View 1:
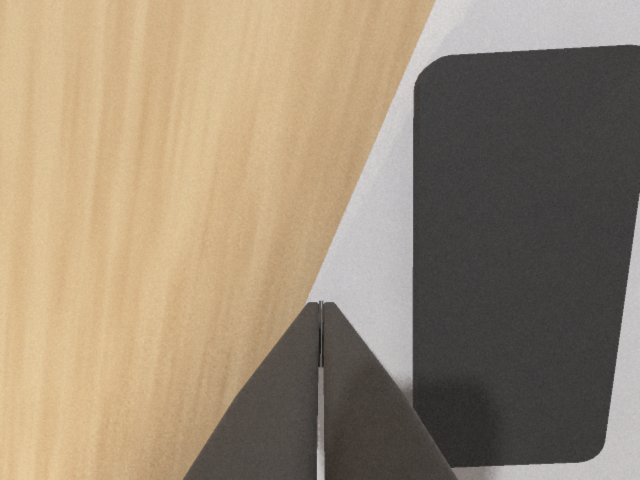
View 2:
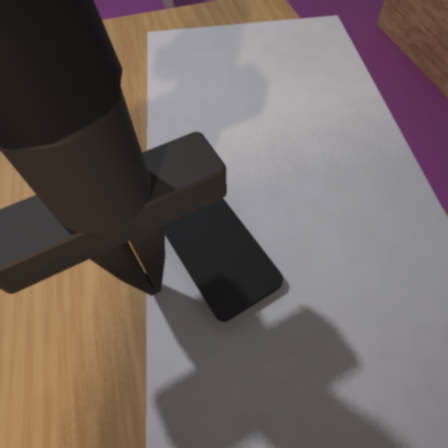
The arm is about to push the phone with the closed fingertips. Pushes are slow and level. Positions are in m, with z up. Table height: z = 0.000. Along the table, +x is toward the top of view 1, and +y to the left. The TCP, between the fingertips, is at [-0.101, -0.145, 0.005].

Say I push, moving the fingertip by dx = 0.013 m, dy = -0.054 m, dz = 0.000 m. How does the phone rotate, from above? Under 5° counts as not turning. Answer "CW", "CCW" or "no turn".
no turn

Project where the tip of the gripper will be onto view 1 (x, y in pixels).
[469, 288]

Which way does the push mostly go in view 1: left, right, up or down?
right

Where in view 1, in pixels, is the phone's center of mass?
[516, 280]

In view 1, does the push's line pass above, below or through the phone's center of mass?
Through it
